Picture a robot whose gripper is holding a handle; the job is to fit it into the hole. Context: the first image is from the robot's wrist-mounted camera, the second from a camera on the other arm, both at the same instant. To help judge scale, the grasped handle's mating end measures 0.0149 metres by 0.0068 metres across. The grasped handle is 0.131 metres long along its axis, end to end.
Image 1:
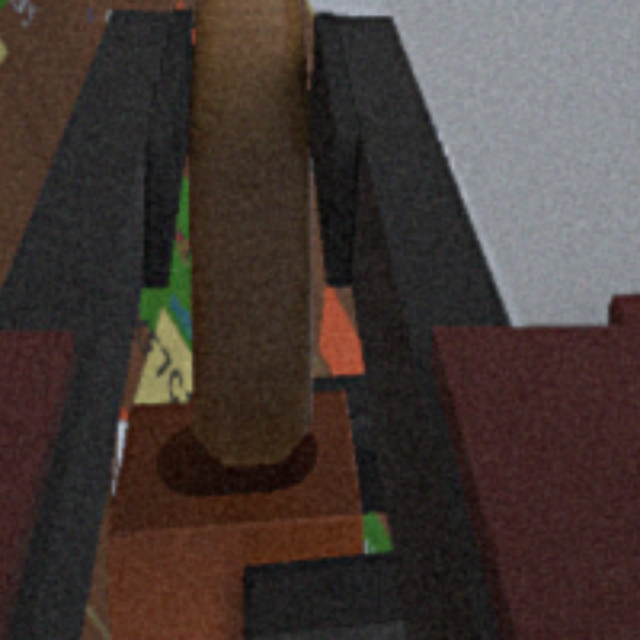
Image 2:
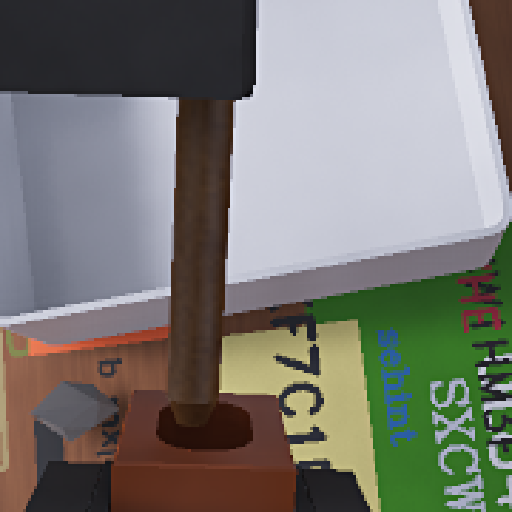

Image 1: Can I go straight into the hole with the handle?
Yes. It's lined up and straight, so push it straight in.
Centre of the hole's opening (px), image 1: (237, 455)
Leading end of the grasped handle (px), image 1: (252, 452)
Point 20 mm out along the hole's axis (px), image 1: (236, 315)
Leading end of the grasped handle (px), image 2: (191, 415)
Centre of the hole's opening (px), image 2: (205, 423)
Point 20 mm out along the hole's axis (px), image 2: (212, 279)
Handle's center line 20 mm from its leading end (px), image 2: (198, 267)
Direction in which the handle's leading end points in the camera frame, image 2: [-0.07, 0.97, 0.23]
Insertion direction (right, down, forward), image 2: [-0.07, 0.97, 0.23]
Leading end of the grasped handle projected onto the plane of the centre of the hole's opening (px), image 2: (191, 428)
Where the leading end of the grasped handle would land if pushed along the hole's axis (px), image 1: (253, 465)
